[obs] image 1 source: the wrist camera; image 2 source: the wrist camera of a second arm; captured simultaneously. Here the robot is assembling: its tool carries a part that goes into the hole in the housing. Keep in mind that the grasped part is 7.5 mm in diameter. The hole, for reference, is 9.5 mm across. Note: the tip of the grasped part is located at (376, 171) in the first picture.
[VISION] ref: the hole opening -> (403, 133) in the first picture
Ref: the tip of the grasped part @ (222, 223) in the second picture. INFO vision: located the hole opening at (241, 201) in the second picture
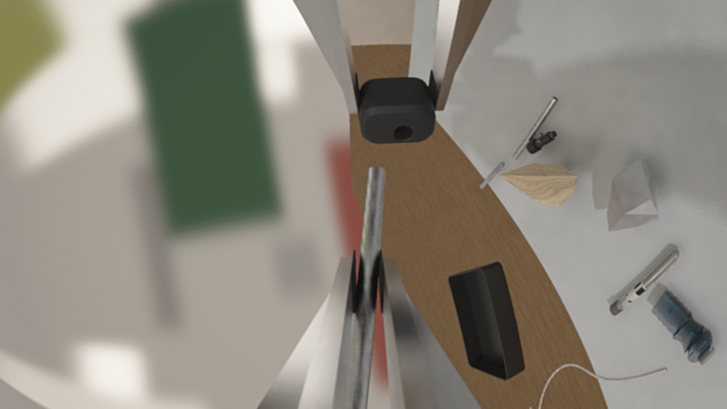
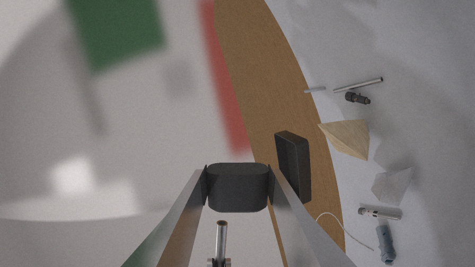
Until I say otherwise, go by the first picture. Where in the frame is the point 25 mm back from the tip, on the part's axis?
(372, 225)

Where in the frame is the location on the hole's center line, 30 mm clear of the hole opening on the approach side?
(410, 189)

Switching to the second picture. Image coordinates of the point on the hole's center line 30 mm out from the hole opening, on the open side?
(241, 238)

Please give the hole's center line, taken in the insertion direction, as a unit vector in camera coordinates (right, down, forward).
[-0.01, -1.00, -0.08]

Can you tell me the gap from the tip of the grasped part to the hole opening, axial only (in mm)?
18.5

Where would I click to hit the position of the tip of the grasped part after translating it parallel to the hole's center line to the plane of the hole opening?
(220, 199)

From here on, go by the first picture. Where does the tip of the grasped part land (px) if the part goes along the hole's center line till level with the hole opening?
(375, 139)

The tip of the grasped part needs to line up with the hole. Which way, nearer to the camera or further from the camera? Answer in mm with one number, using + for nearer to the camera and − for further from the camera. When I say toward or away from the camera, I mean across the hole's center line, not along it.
2.4

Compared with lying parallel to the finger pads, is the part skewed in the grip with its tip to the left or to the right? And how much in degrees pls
5° right

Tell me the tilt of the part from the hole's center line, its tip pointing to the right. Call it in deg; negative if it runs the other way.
5

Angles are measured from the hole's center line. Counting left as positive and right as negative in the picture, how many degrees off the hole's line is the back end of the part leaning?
5°

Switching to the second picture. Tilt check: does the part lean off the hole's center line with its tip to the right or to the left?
right

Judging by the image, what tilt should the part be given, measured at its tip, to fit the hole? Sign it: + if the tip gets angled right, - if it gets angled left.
-5°

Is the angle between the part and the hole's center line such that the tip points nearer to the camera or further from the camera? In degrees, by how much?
0°
